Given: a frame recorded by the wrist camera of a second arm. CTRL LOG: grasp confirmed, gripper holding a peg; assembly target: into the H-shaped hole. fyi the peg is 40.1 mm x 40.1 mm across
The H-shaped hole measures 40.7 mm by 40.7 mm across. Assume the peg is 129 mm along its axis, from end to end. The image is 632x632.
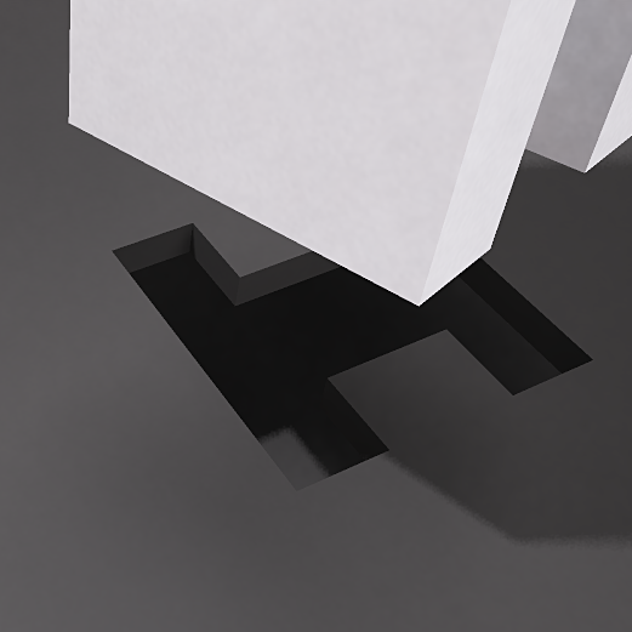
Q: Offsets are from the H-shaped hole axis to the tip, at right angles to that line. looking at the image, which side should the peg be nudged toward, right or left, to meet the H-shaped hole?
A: right
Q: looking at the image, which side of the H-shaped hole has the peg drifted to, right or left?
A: left
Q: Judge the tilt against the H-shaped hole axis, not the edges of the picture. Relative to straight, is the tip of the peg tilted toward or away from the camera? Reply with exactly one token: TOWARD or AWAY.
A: TOWARD
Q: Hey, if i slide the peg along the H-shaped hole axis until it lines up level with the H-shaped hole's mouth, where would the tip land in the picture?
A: (306, 313)
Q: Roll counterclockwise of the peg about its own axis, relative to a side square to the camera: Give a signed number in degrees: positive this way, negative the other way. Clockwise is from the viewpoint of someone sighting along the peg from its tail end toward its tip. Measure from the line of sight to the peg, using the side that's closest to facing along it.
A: -29
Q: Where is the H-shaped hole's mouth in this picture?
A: (340, 302)
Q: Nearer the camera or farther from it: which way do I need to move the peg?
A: Farther from it.
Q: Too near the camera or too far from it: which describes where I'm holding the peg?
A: Too near the camera.
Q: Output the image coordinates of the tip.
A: (352, 127)
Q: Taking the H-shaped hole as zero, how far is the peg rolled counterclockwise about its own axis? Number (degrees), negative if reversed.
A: 18
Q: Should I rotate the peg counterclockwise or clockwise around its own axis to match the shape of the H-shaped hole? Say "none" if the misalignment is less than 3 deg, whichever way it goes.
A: Clockwise
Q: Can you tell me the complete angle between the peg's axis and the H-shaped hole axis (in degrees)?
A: 7 deg
